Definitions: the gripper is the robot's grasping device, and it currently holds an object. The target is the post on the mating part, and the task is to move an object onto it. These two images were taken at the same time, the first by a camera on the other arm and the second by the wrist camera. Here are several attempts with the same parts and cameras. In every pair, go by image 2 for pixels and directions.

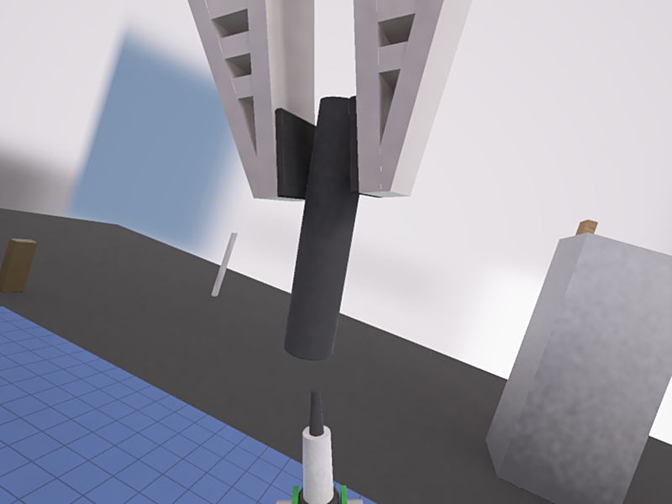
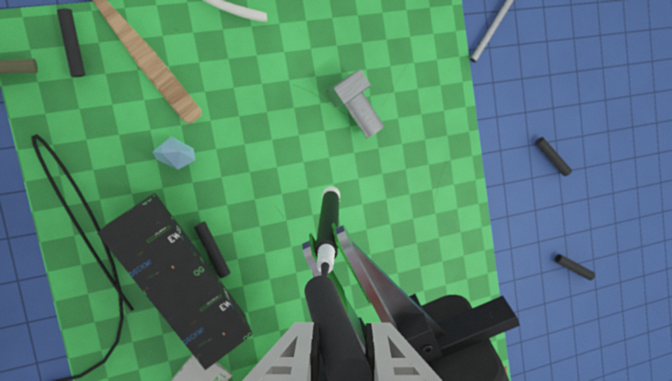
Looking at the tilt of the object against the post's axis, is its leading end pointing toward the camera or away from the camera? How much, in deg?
Away, 2°

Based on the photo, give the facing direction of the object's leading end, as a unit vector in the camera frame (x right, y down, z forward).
[-0.18, -0.23, 0.96]

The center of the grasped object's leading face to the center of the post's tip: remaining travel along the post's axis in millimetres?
8.1 mm

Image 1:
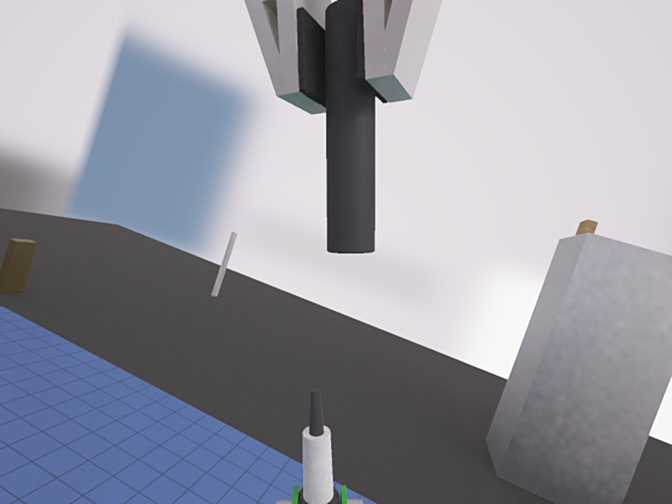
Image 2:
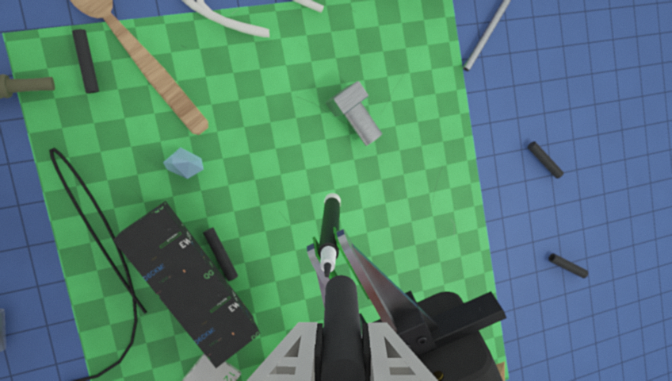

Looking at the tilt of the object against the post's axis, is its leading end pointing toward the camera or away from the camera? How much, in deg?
Away, 1°

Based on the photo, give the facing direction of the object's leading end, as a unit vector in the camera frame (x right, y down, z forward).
[0.00, -0.23, 0.97]

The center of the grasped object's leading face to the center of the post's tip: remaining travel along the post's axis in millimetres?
26.6 mm

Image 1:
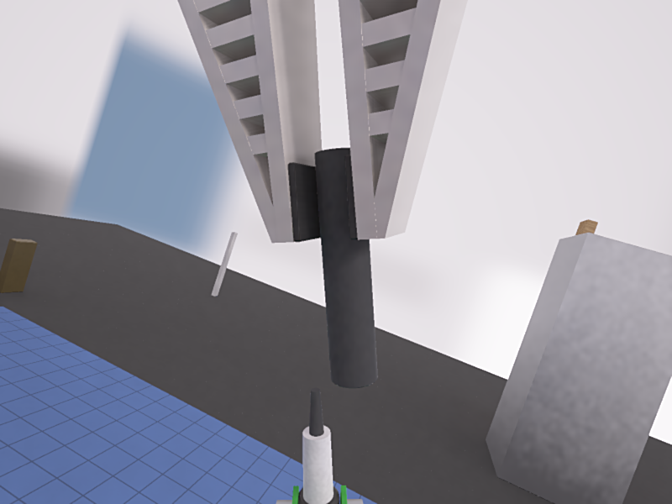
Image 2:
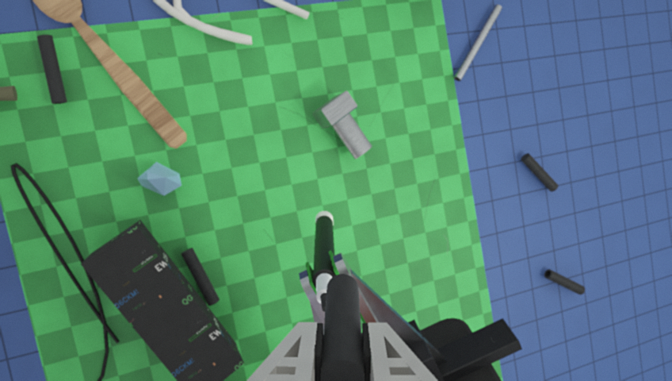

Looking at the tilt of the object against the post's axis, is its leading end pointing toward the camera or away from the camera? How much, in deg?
Toward, 1°

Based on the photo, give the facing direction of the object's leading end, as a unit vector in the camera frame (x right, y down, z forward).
[0.01, -0.25, 0.97]

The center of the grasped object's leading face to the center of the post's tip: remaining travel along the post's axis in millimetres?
0.4 mm
